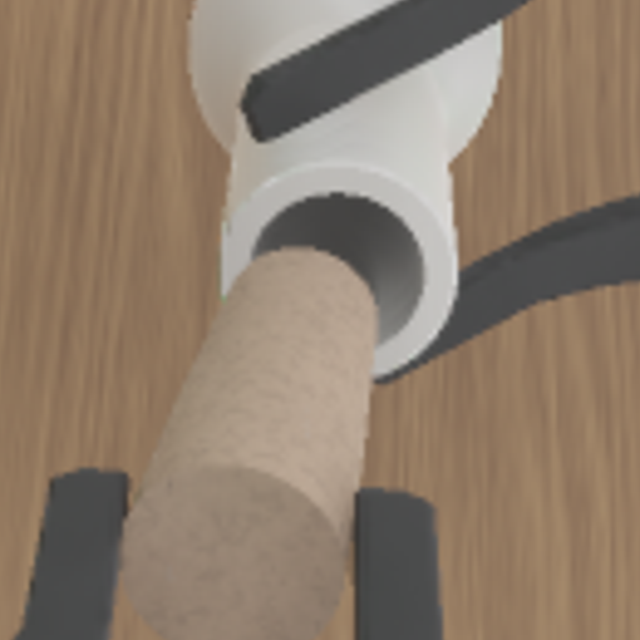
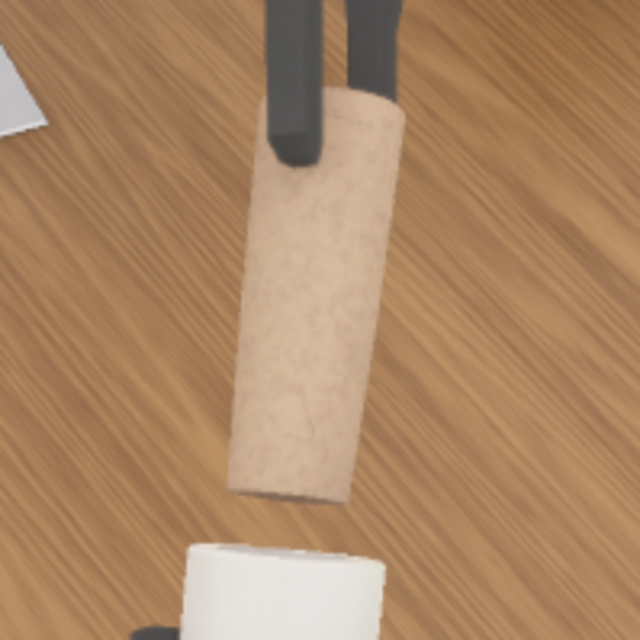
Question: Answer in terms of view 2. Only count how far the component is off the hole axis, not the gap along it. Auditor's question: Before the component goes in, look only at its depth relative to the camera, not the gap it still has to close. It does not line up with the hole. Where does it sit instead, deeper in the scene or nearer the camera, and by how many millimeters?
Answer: Deeper in the scene, 3.2 mm
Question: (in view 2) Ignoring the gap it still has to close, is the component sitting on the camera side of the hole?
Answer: No
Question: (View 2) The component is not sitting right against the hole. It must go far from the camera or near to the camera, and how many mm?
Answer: Near to the camera, by 3.2 mm.
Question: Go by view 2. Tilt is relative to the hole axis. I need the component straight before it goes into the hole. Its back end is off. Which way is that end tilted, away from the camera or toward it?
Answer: Away from the camera.
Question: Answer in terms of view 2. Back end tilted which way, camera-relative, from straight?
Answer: Away from the camera.
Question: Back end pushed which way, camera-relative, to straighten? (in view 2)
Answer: Toward the camera.
